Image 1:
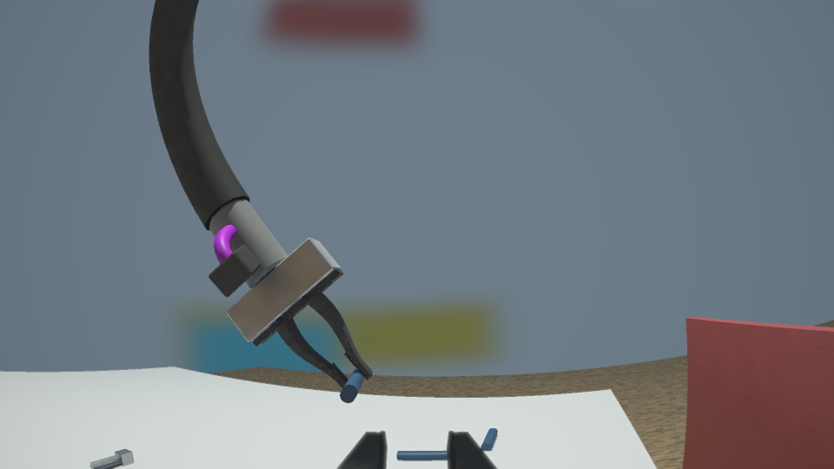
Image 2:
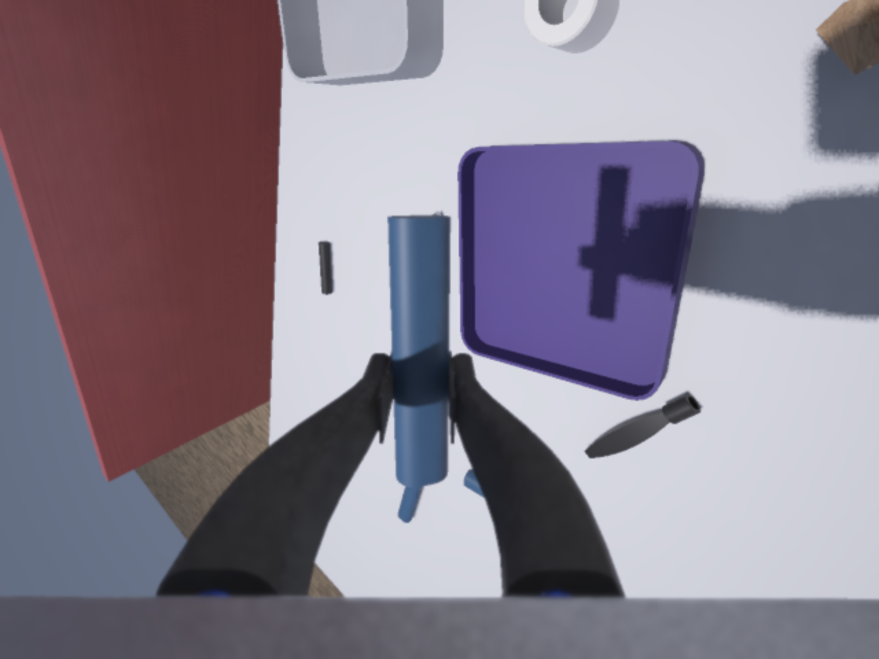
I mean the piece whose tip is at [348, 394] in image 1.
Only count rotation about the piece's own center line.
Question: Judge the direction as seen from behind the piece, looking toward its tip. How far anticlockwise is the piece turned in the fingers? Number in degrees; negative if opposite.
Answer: -19
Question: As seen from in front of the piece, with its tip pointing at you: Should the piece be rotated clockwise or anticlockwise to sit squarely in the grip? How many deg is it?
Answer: Clockwise, 19°
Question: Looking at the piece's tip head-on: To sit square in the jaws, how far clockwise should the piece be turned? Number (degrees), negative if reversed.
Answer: 19
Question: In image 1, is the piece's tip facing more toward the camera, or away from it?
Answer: Toward
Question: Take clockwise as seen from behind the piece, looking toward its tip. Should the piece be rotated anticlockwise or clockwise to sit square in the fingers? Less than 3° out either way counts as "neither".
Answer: Anticlockwise
